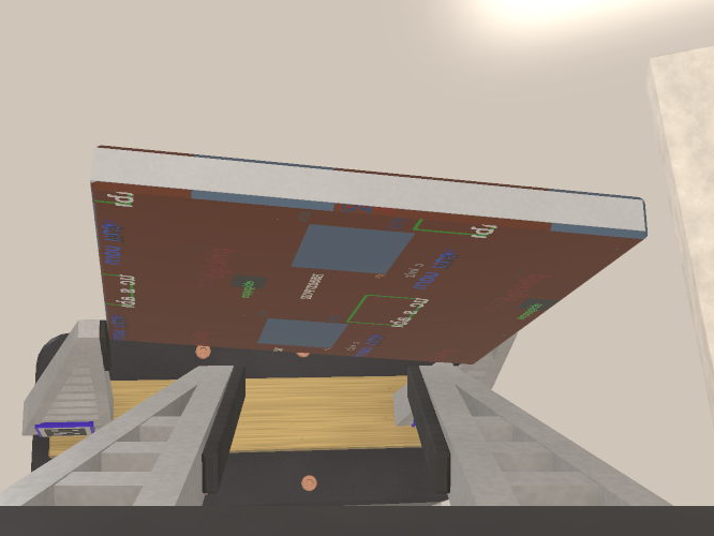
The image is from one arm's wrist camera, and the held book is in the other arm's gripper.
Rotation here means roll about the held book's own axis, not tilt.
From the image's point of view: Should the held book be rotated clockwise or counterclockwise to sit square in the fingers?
Counterclockwise

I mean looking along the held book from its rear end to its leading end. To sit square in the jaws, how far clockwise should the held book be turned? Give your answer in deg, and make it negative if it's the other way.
5

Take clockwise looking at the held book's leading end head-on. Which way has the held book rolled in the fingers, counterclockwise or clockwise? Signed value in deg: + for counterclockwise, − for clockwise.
-5
